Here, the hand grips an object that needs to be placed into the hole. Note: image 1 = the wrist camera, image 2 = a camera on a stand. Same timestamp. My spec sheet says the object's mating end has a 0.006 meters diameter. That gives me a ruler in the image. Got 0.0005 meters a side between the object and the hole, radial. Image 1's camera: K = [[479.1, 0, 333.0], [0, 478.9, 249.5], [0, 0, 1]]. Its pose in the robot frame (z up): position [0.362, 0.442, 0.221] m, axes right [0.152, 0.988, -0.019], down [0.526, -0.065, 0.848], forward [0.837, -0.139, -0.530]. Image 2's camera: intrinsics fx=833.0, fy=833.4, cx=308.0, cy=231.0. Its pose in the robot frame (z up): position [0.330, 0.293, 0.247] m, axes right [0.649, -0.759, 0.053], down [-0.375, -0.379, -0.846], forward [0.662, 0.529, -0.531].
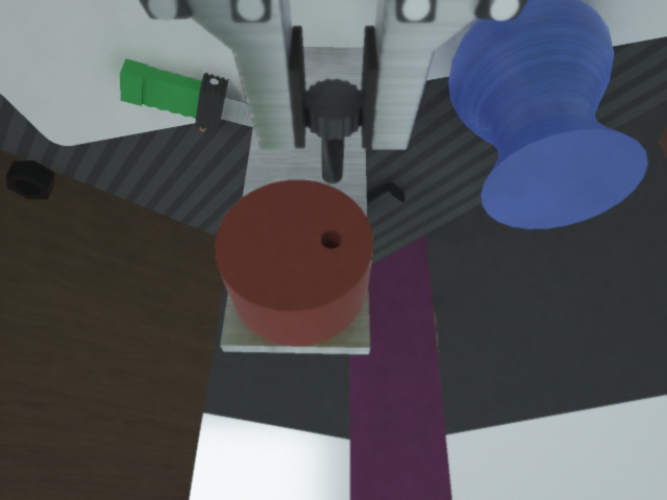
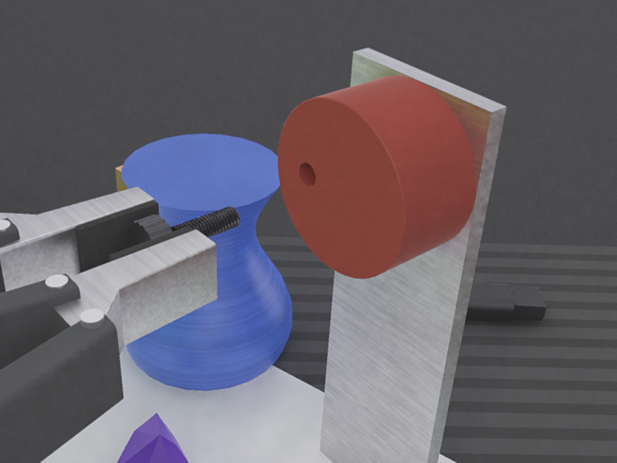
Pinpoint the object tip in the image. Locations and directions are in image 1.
(332, 176)
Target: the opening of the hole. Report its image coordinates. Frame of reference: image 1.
(331, 239)
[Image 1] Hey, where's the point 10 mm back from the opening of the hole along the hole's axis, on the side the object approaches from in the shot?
(331, 221)
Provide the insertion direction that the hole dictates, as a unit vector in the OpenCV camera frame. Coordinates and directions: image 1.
[0.00, 0.53, 0.85]
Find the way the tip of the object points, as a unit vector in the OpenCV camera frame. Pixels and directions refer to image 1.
[-0.01, 0.53, 0.85]
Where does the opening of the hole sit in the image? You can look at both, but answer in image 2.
(307, 174)
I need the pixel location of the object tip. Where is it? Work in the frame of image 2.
(233, 216)
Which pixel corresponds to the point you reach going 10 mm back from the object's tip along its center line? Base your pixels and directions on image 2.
(201, 227)
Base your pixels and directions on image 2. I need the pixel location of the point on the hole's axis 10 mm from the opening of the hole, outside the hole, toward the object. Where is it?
(279, 184)
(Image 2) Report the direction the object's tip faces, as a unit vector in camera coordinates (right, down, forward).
[0.77, -0.31, 0.57]
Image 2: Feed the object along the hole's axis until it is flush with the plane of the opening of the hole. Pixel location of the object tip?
(305, 189)
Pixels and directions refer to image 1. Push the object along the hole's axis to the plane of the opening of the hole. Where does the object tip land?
(332, 227)
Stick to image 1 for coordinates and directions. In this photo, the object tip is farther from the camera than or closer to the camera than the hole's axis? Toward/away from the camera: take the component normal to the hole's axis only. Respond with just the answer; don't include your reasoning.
farther
